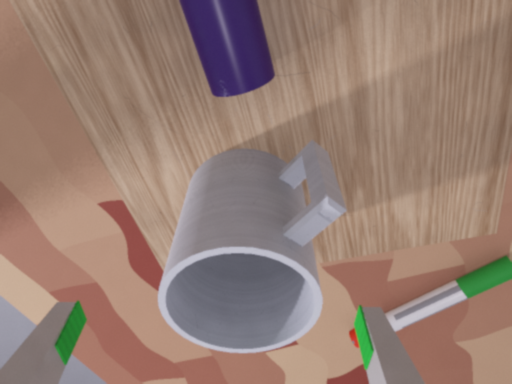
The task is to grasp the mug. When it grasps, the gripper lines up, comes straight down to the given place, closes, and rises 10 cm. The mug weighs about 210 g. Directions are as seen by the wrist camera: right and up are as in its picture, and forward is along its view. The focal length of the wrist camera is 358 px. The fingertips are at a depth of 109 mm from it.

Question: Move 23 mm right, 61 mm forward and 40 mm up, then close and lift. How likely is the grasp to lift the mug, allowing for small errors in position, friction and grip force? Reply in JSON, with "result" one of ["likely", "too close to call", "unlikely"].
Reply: {"result": "likely"}

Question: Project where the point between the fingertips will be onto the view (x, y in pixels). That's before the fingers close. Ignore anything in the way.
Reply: [281, 183]

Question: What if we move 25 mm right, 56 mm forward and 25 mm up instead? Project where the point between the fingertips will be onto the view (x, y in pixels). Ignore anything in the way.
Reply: [285, 216]

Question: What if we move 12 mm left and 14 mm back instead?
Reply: [170, 330]
